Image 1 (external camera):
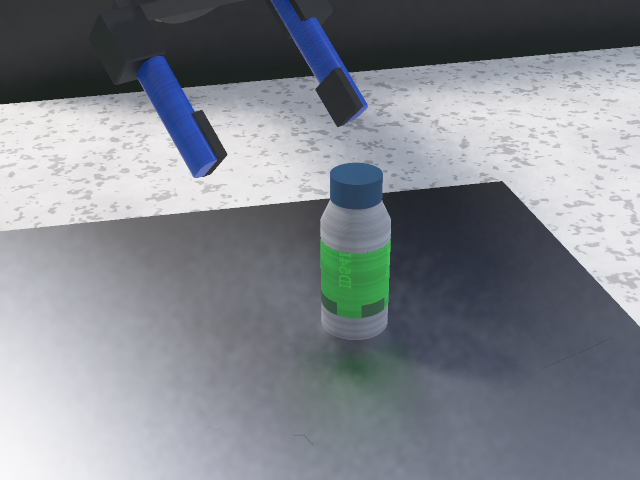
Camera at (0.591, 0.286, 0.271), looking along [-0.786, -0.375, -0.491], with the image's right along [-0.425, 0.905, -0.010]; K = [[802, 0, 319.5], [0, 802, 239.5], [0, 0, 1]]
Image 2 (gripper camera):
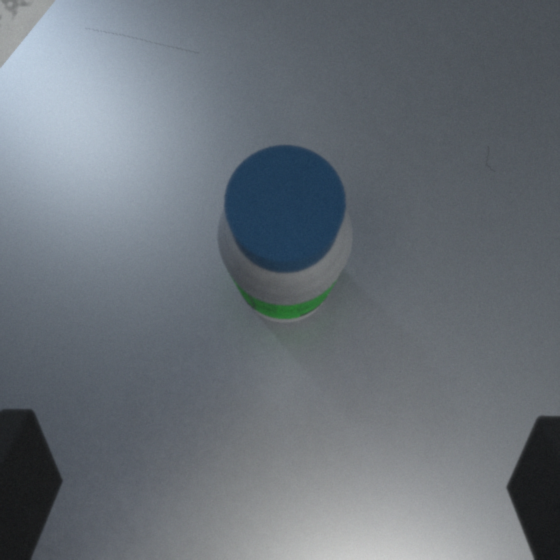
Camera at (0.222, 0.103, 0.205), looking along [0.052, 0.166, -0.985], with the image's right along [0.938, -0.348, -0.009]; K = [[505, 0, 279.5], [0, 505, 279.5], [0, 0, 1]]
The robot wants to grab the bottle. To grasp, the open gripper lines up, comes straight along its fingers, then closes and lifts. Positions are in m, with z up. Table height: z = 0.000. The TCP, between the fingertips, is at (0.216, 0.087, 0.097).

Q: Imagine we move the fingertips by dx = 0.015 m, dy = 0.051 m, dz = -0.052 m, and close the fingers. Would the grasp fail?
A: No
